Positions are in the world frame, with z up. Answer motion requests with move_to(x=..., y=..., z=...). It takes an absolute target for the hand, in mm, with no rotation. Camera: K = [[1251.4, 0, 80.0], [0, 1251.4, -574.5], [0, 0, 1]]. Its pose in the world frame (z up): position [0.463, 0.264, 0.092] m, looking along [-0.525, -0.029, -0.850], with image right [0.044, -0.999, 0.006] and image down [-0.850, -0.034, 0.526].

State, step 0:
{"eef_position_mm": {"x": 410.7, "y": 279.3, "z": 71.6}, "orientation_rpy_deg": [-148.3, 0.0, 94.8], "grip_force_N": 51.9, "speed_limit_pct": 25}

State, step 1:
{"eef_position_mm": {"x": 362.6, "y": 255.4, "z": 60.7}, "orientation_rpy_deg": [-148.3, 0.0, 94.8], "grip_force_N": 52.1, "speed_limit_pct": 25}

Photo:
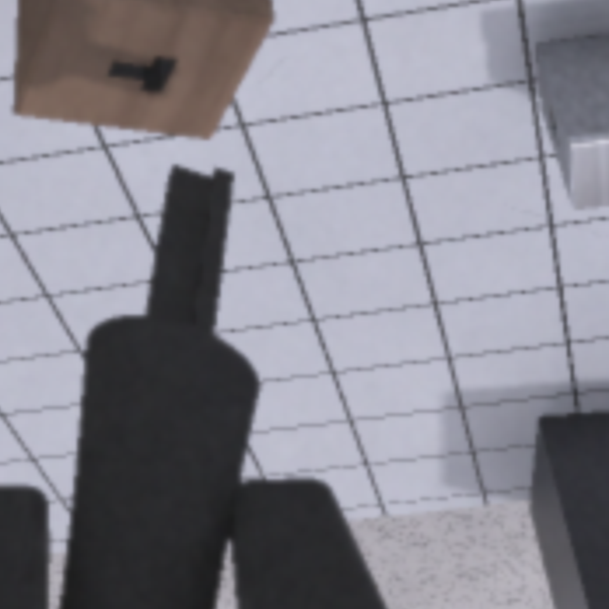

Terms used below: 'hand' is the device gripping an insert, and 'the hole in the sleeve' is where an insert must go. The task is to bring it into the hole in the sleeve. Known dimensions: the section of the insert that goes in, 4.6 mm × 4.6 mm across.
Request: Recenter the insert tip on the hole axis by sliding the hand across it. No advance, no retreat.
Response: move_to(x=365.9, y=259.9, z=60.7)
